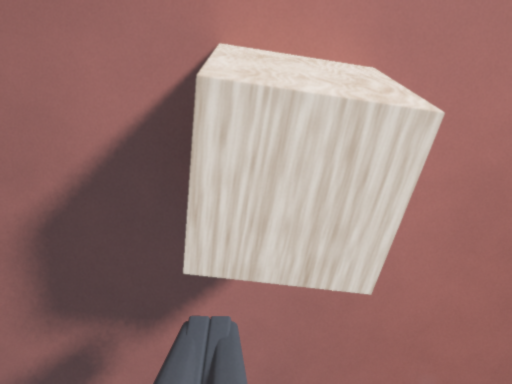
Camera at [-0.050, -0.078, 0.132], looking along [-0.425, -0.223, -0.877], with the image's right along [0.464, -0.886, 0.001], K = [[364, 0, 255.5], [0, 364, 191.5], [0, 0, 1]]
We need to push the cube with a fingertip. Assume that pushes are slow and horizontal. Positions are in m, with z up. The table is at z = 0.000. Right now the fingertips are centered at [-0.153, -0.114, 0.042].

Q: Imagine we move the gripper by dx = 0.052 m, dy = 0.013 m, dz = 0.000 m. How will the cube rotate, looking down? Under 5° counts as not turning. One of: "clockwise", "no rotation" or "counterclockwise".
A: clockwise
